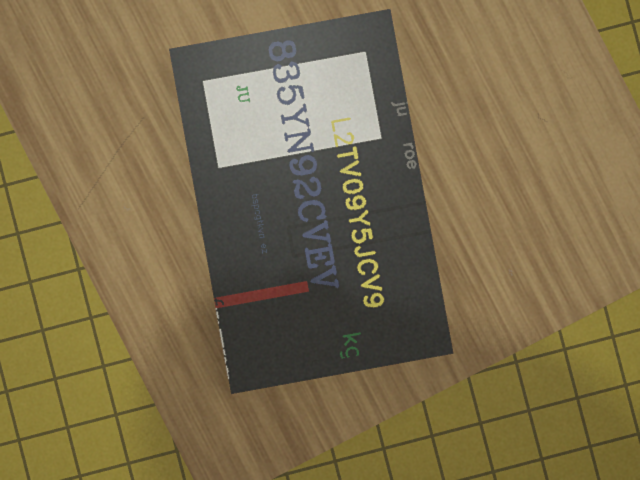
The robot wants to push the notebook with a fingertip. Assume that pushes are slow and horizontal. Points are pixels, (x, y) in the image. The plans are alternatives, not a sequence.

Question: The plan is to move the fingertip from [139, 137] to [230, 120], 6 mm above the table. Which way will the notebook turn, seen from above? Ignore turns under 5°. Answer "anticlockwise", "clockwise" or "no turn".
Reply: clockwise

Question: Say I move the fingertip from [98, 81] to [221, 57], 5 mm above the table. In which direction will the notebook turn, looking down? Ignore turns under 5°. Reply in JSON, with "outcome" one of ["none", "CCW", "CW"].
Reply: {"outcome": "CW"}

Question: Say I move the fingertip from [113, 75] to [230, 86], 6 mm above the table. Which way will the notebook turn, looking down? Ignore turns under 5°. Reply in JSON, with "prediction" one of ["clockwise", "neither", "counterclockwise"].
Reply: {"prediction": "clockwise"}

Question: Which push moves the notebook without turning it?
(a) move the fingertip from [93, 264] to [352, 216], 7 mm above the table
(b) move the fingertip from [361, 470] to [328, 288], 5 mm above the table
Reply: (b)

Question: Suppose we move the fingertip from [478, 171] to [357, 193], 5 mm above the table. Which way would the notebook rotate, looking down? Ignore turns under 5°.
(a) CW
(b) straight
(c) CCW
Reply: b
